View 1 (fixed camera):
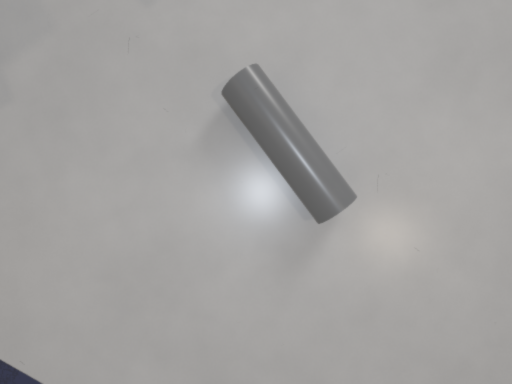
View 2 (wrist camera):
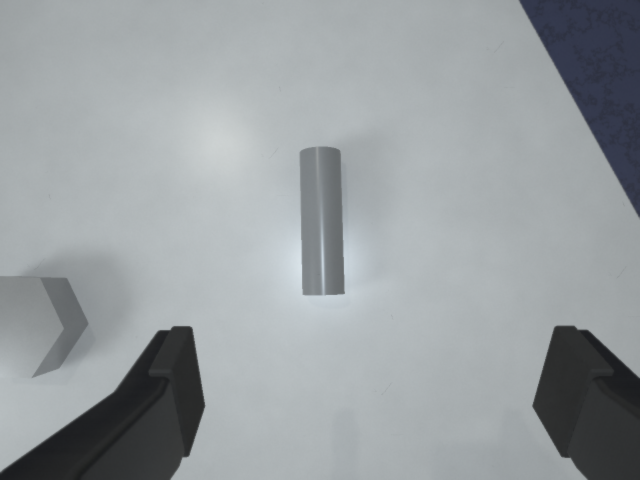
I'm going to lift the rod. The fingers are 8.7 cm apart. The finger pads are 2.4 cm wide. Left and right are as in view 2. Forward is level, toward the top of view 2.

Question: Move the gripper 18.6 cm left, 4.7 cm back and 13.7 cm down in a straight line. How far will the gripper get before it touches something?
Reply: All the way
